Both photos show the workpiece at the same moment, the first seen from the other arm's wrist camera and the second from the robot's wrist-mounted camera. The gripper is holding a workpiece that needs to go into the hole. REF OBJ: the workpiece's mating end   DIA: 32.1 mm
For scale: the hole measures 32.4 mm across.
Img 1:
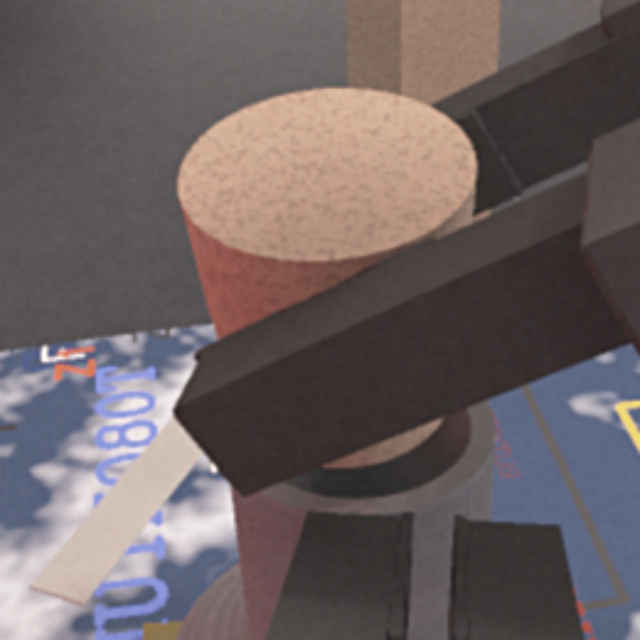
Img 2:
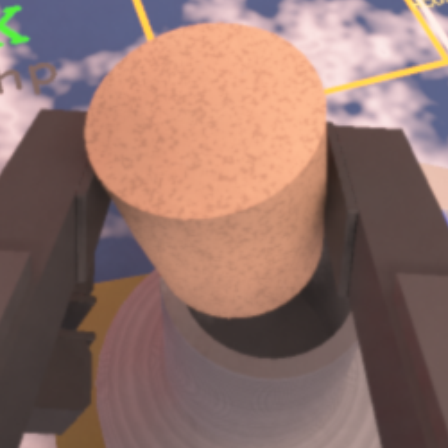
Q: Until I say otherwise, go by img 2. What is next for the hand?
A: Tilt the workpiece's back end 10.4 degrees right, pivoting on its leading end. Shift the workpiece 6.0 mm right. Then push it straight in.
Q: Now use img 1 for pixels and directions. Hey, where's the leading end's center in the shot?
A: (345, 386)
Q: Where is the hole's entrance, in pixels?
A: (359, 425)
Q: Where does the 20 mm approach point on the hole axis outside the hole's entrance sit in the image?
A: (356, 307)
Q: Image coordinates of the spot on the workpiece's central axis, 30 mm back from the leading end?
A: (329, 208)
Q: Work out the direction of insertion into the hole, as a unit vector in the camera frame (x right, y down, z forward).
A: [-0.01, 0.76, 0.65]
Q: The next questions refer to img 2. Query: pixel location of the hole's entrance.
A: (268, 272)
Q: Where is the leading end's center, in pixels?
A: (238, 238)
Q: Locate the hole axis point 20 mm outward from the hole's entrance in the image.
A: (277, 216)
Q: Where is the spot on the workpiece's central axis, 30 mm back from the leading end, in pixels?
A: (210, 137)
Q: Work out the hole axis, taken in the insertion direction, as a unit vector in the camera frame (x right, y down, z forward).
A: [-0.03, 0.62, 0.78]
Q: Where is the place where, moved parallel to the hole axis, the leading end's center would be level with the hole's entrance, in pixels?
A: (235, 268)
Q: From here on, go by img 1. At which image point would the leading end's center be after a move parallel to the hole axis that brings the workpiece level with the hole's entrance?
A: (347, 450)
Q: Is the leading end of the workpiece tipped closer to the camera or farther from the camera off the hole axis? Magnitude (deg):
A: farther, 10.2 degrees
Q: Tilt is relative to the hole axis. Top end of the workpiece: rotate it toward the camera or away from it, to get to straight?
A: Away
